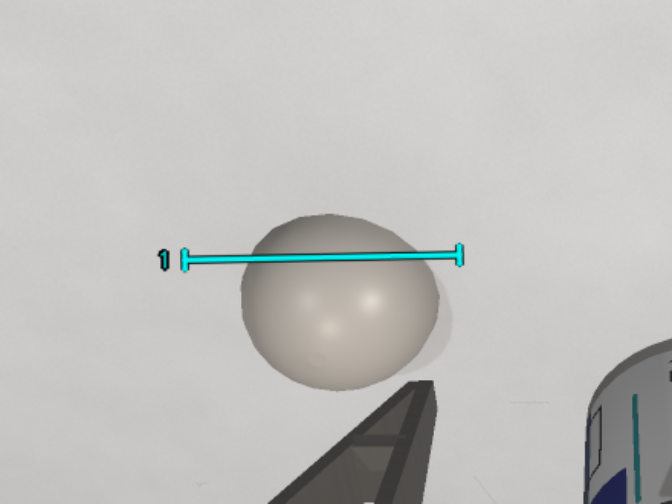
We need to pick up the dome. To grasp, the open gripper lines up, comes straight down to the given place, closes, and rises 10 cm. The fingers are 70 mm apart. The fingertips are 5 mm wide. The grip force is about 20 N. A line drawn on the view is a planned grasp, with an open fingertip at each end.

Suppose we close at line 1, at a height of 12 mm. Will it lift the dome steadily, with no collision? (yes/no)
no
